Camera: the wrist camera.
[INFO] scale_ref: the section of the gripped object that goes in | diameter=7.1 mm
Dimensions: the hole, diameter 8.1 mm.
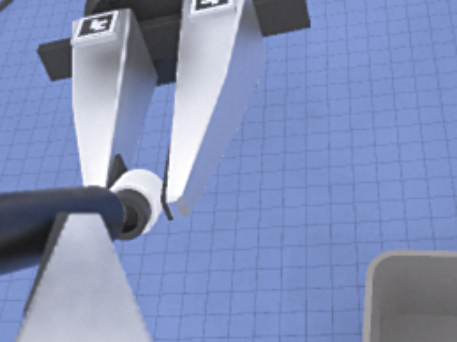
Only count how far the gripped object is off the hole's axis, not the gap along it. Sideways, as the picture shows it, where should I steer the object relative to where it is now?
Further left

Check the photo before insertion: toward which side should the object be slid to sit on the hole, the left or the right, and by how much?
The left, 10.1 mm

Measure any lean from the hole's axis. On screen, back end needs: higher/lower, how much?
Lower, 13°

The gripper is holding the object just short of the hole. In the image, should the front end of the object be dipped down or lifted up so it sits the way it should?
up

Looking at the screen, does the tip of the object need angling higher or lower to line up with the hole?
Higher

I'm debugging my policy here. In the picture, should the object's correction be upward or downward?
Downward

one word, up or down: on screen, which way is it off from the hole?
up

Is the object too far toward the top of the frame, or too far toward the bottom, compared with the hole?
Too far toward the top

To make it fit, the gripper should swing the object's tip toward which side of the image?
Left

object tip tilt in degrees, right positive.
10
